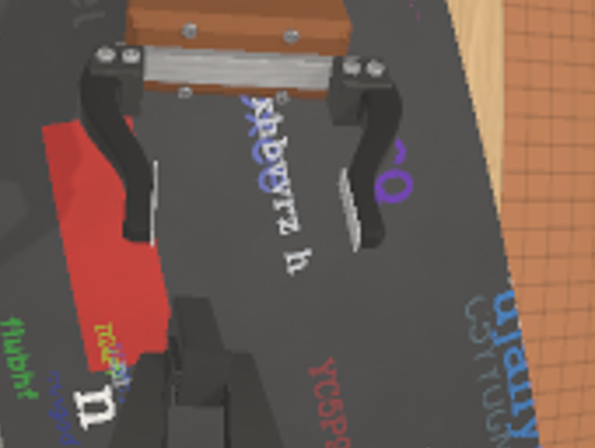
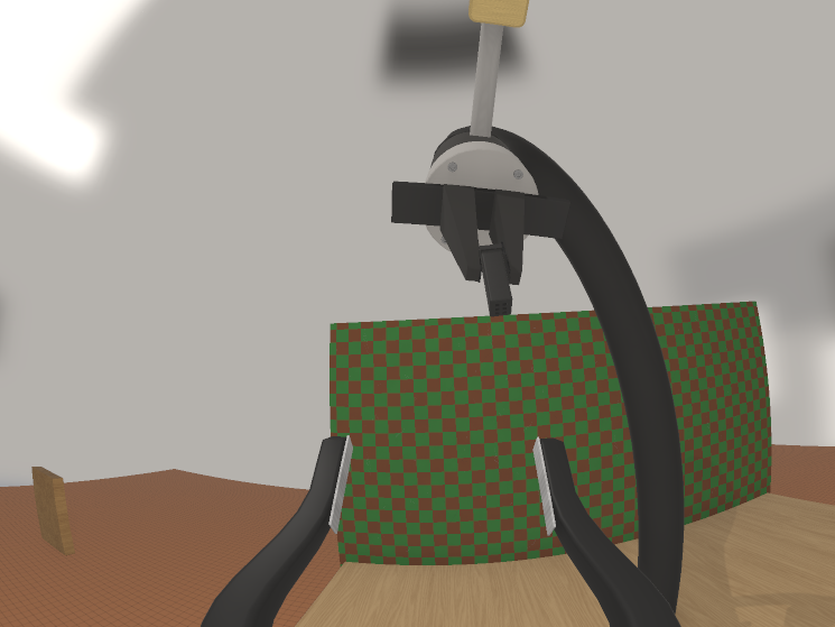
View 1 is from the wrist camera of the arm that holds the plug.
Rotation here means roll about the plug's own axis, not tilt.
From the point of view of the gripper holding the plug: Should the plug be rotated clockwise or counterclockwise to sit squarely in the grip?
counterclockwise
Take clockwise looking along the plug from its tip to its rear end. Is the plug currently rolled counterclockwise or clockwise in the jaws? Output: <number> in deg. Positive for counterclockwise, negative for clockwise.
10
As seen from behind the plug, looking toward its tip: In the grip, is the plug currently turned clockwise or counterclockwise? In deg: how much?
clockwise, 10 degrees
